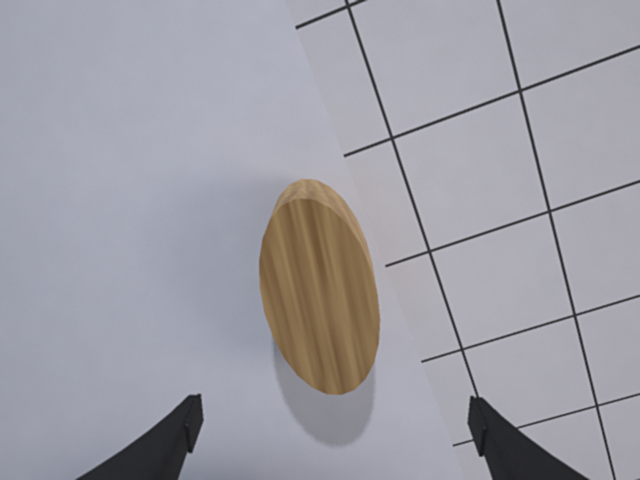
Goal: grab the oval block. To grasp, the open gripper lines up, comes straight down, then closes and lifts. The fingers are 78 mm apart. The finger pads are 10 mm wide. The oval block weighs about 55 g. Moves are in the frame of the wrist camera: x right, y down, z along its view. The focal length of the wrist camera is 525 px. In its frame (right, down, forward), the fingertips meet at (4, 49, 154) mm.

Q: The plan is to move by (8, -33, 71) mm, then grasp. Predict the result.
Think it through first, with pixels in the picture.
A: Open fingertips: (258, 277) and (440, 278)
Their height above the table: 8 mm
Way in: clear.
The fingers overlap it by 23 mm from their tips.
Width at the pads: 45 mm
Once gripped, the pads press on it head-on.
Weight: about 55 g
Center of mass: (321, 286), 1 mm horizontally from the middle of where it's gripped
The pads can hold that.
Answer: It's held firmly, and lifts cleanly.
